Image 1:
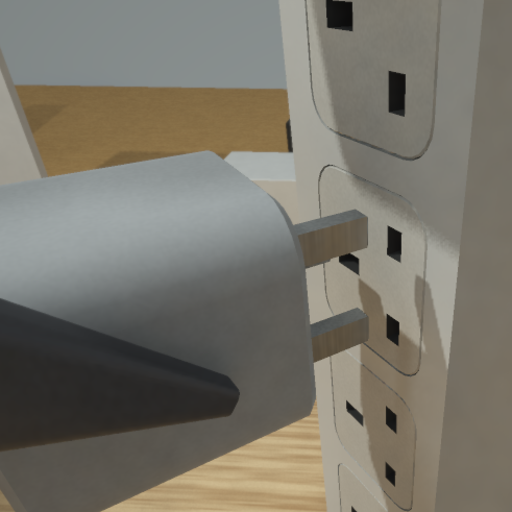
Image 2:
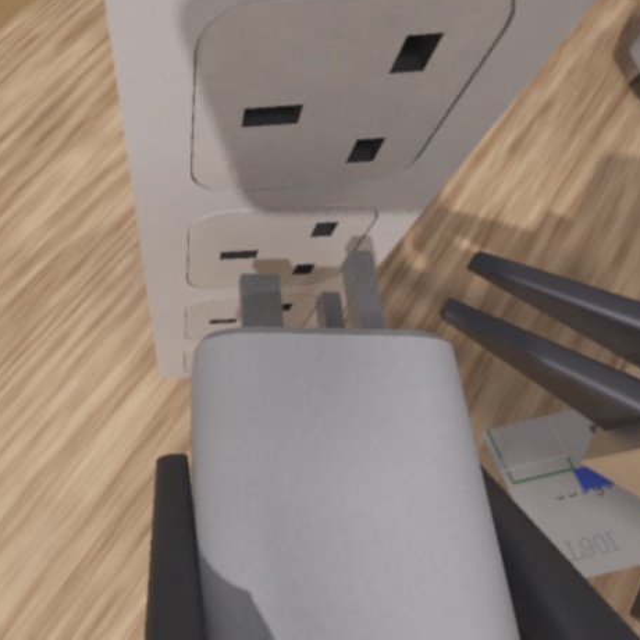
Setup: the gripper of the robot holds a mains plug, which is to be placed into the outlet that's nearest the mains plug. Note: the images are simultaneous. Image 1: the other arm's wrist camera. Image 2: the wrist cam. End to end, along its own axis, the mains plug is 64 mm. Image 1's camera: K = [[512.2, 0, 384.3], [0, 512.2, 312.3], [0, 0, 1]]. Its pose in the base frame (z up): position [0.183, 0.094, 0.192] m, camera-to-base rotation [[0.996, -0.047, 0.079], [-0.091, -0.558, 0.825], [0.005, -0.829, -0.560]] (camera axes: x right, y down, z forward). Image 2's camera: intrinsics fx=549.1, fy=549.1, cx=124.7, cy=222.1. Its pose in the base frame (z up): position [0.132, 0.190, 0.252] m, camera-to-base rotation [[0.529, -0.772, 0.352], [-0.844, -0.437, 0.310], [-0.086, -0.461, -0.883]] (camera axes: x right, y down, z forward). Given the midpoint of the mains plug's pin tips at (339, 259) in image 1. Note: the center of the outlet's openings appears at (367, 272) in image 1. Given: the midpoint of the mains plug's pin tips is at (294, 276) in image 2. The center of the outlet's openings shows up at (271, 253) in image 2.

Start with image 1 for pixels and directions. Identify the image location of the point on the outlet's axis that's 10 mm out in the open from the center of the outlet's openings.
(331, 286)

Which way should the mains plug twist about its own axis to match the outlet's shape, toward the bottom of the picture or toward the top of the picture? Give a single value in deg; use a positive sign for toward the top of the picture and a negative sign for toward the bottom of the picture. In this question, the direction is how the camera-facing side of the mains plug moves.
+0.8

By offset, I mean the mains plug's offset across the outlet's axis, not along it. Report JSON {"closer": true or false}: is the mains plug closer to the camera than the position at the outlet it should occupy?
{"closer": true}

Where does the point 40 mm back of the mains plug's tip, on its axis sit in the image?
(141, 320)

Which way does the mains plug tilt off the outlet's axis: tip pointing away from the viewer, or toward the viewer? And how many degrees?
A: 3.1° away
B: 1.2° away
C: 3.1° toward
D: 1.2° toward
C

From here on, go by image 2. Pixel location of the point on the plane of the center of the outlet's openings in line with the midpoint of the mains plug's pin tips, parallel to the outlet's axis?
(287, 238)

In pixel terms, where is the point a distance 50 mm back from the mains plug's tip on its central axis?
(322, 549)

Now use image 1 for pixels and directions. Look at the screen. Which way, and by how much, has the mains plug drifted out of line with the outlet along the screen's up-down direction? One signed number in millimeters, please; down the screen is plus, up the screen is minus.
-4.9 mm

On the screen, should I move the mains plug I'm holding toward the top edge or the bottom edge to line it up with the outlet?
bottom

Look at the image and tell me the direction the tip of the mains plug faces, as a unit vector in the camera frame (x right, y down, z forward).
[0.82, -0.32, 0.47]

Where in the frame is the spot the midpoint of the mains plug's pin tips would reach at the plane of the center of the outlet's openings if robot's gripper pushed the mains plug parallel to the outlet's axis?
(373, 247)

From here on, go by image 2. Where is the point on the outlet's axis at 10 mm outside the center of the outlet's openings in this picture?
(277, 293)
